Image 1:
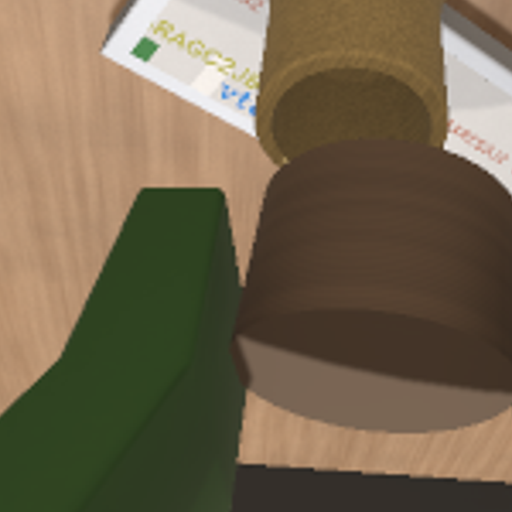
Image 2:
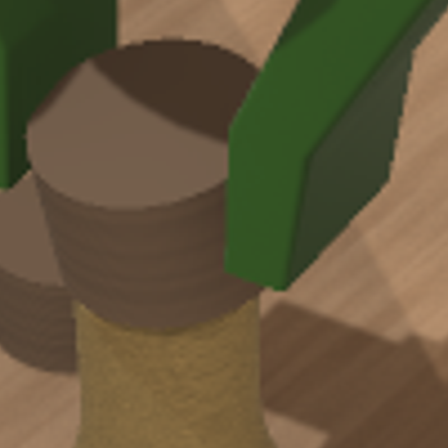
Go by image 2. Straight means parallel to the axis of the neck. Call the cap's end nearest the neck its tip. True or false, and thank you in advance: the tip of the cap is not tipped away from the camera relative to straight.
False

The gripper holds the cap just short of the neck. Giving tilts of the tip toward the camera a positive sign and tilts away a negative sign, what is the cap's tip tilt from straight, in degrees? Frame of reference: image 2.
-2°

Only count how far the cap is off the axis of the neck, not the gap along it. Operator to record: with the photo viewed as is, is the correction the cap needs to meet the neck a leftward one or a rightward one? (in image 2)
Leftward

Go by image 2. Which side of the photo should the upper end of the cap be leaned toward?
The right.

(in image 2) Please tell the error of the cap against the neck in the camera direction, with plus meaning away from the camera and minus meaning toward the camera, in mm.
-5 mm

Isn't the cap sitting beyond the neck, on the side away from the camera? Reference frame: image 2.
No

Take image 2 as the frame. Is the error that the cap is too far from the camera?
No
